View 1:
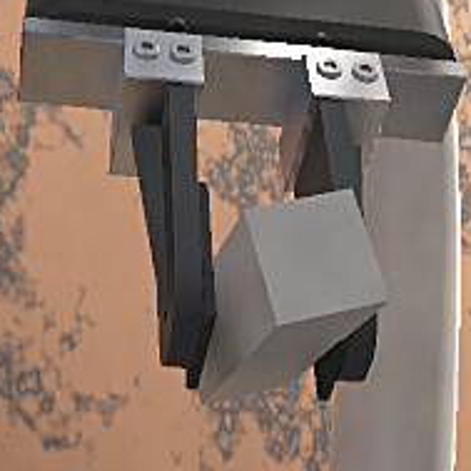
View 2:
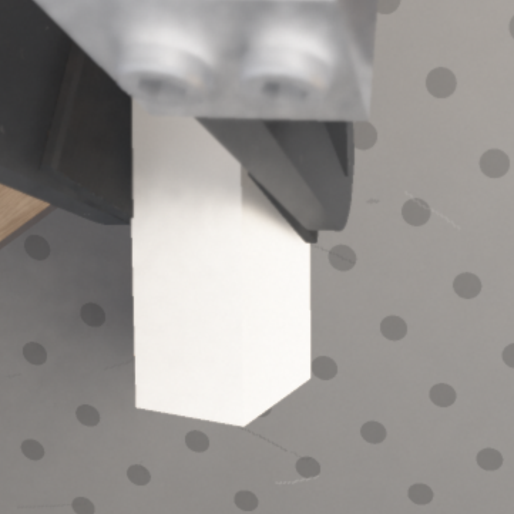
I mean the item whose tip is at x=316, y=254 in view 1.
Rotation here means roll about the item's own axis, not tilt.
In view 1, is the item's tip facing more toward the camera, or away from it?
toward

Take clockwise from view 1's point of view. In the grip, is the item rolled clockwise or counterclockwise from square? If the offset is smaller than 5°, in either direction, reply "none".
counterclockwise

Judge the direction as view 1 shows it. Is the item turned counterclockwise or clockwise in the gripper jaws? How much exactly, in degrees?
17° counterclockwise
